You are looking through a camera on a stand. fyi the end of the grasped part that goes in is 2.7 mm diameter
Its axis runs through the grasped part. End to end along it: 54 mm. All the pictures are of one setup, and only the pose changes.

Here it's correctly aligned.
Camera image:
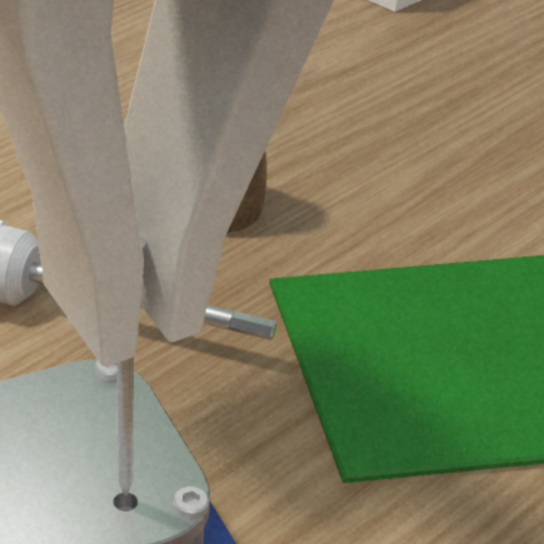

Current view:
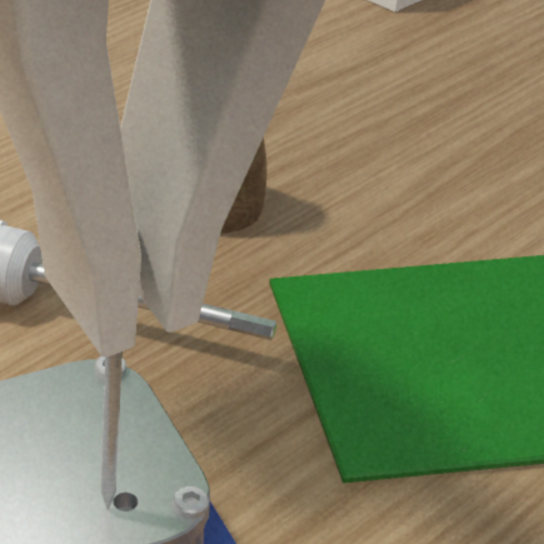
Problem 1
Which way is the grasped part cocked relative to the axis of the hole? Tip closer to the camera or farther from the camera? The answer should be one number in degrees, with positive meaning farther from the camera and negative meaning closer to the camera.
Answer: -7
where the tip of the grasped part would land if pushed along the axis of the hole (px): (107,509)

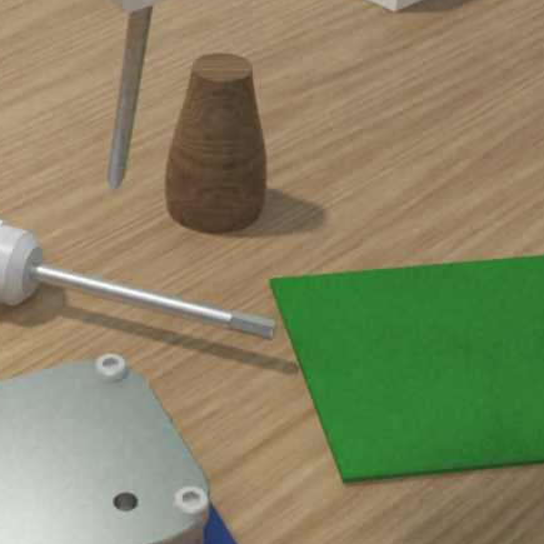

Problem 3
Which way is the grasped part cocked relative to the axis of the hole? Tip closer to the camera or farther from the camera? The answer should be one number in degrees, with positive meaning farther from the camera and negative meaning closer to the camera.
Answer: 16
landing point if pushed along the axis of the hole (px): (115,489)

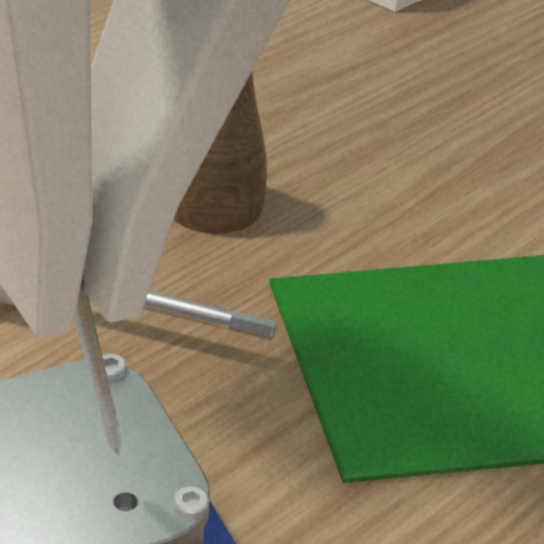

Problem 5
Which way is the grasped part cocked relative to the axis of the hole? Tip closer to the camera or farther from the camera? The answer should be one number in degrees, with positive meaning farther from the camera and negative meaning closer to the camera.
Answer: 8
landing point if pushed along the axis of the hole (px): (118,490)

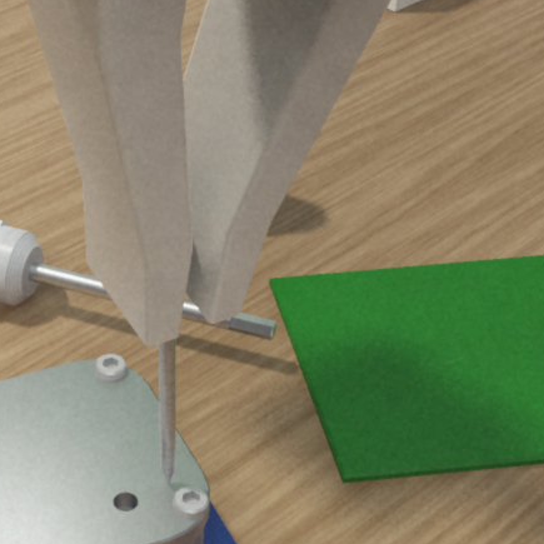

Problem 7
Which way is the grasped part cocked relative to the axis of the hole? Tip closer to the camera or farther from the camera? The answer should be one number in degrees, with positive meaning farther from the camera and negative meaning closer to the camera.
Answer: -3
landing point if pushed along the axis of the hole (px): (168,484)

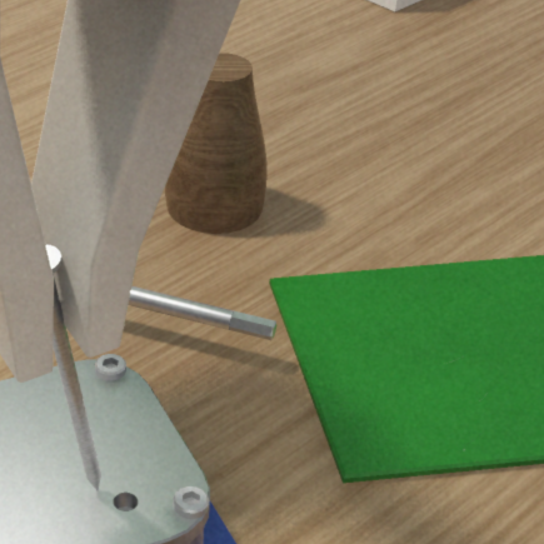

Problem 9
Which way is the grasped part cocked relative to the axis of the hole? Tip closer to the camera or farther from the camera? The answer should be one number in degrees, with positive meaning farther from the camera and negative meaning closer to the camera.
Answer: 4
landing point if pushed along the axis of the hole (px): (97,490)

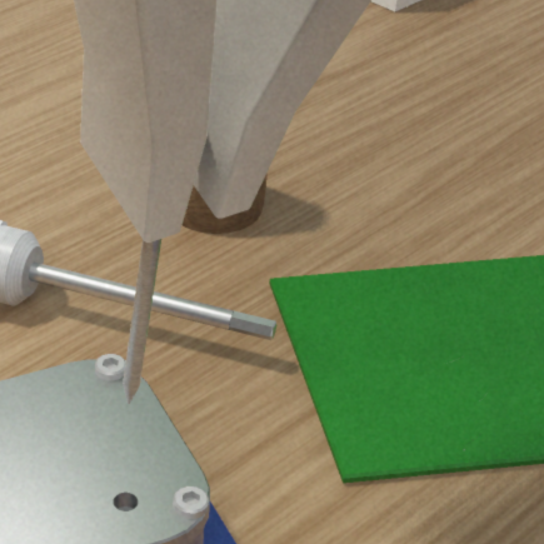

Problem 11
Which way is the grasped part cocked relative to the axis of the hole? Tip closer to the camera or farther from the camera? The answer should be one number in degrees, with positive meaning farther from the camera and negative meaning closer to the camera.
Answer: -2
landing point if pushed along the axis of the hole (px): (128,505)
